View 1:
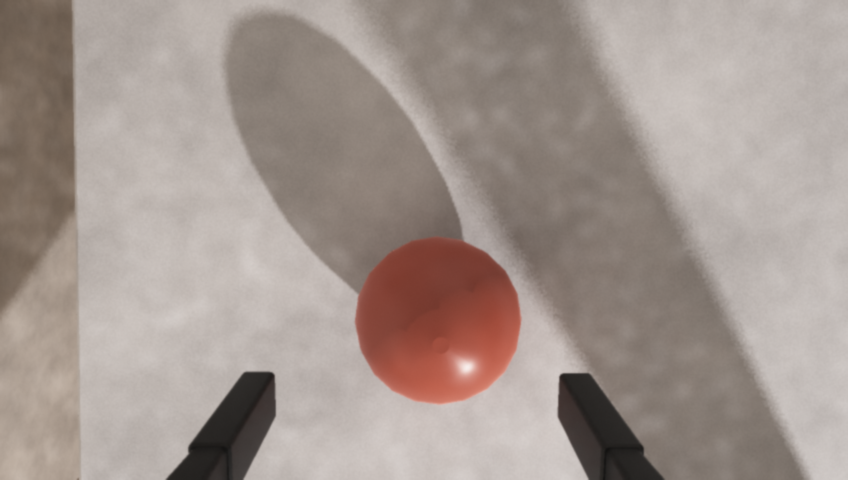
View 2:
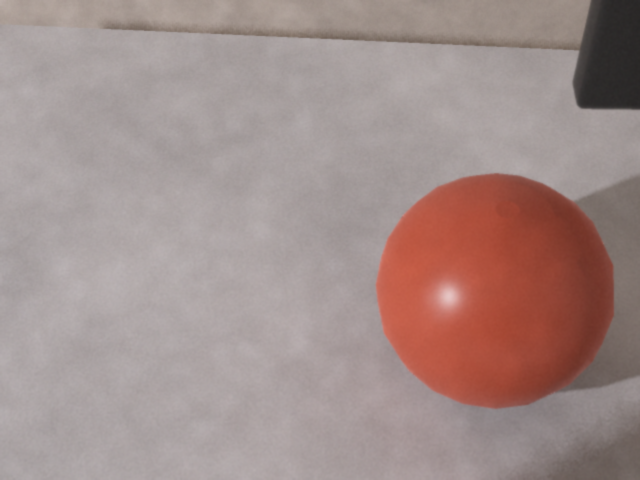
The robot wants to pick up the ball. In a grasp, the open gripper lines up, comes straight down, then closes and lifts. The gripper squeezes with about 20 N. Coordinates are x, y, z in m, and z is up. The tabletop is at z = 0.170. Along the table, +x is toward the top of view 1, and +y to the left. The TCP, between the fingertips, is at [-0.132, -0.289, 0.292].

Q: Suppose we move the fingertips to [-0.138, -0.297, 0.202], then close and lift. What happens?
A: It's held firmly, and lifts cleanly.

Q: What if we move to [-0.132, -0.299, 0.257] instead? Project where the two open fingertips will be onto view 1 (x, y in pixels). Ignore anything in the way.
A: [335, 347] and [565, 348]

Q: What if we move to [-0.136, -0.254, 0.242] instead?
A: [198, 345] and [412, 346]
